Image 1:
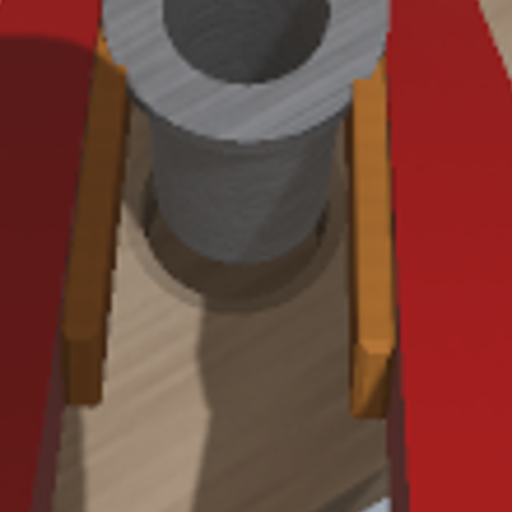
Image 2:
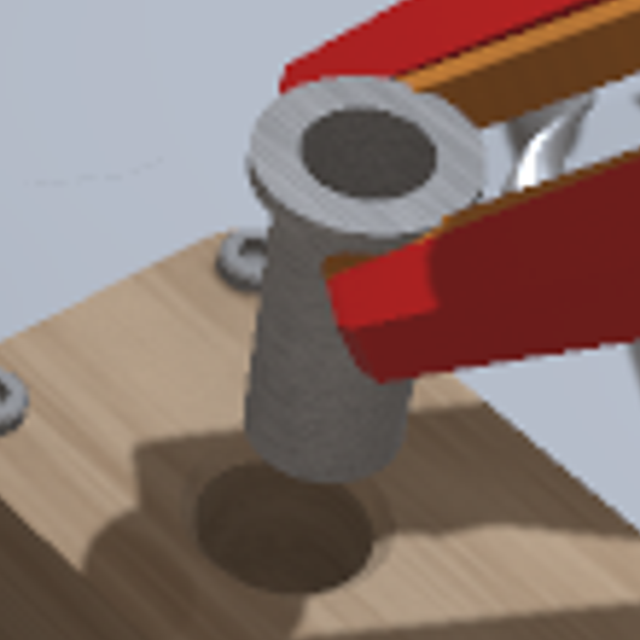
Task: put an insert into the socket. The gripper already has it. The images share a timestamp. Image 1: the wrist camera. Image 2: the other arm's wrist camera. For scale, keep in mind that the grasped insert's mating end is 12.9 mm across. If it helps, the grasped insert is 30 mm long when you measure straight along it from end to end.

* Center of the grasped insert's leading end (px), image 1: [241, 180]
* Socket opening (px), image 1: [234, 203]
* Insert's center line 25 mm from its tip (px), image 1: [245, 39]
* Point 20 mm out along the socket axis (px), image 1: [237, 122]
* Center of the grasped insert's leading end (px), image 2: [323, 423]
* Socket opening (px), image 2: [286, 515]
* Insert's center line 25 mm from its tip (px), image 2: [360, 198]
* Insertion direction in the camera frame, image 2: [-0.03, 0.69, 0.72]
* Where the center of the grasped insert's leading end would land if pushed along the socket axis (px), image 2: [301, 510]
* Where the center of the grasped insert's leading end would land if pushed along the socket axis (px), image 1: [239, 219]
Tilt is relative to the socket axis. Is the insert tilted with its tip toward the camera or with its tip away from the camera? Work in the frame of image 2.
It's tilted 2° with its tip away from the camera.
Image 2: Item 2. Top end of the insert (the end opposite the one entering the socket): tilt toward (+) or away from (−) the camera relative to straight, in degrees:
2°
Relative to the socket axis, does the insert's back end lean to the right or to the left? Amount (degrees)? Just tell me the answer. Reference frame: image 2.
Left, 3°
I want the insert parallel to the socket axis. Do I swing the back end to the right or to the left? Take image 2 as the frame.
Right
